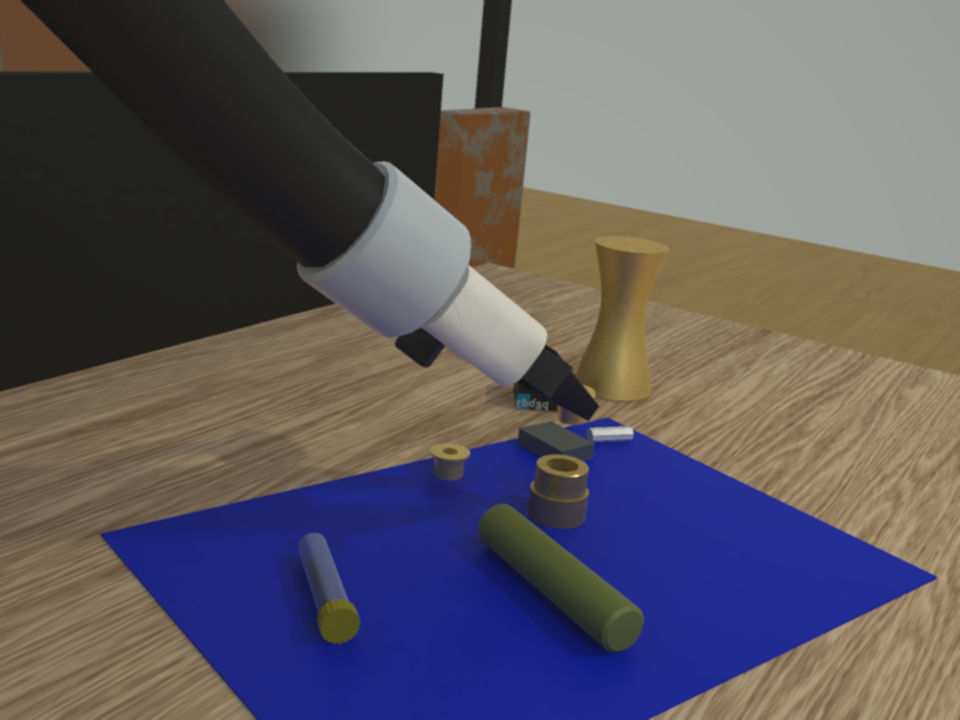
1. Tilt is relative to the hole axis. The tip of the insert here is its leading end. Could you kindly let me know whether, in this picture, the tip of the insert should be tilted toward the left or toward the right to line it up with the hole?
The tip should be tilted toward the left.
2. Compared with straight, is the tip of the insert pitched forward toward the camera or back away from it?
The tip is pitched back away from the camera.
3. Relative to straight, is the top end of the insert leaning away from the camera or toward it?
It leans 5 degrees toward the camera.
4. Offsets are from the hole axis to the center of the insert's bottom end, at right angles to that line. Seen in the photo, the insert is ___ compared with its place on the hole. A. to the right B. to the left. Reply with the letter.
A
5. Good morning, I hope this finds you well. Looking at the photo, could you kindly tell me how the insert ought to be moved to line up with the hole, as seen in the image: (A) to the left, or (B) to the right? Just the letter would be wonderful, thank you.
A
